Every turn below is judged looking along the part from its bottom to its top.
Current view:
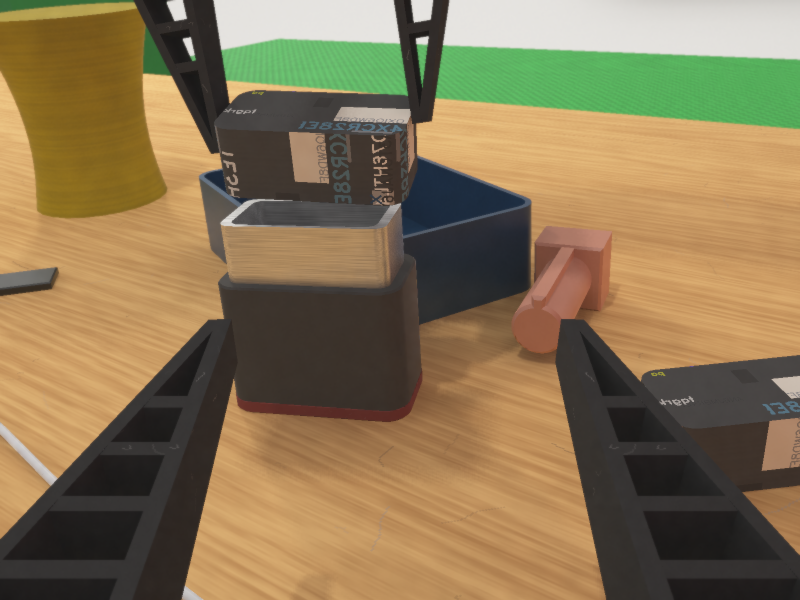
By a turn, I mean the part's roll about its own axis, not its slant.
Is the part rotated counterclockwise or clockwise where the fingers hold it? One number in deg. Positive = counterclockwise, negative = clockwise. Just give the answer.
+4.7
